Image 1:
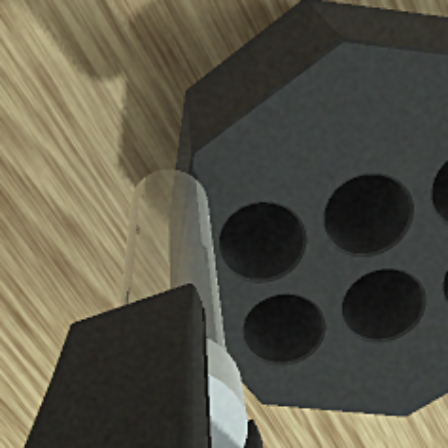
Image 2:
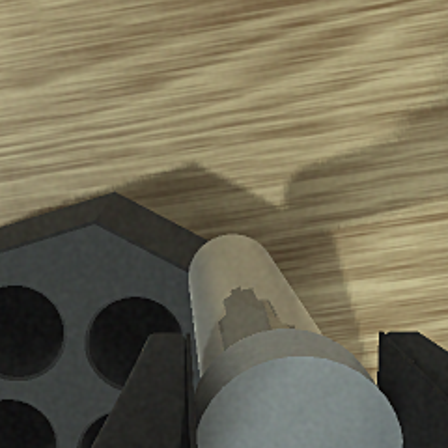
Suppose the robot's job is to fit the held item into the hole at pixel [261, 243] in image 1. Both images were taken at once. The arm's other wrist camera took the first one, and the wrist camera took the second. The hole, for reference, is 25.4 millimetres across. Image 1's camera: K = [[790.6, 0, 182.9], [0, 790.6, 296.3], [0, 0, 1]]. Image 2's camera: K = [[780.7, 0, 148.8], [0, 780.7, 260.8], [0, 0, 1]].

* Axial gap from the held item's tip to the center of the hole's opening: 7.3 mm
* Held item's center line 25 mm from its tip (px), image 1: (169, 242)
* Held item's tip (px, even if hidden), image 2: (231, 276)
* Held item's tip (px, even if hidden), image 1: (169, 204)
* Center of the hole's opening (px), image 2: (135, 344)
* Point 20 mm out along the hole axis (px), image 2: (131, 369)
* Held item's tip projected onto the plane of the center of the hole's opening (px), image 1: (169, 194)
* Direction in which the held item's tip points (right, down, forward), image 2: [0.02, -0.20, 0.98]
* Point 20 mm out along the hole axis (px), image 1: (269, 274)
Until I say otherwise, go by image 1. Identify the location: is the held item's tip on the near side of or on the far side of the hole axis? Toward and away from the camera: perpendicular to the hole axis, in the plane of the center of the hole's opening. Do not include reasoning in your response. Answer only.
Near side
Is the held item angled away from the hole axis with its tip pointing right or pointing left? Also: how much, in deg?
Right, 0.2°
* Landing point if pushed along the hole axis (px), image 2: (229, 270)
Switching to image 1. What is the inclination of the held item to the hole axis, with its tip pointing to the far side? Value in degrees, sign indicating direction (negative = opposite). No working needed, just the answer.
+0.7
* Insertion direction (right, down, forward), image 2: [0.04, -0.20, 0.98]
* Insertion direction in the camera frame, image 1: [-0.02, -0.49, 0.87]
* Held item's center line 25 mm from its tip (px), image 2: (240, 301)
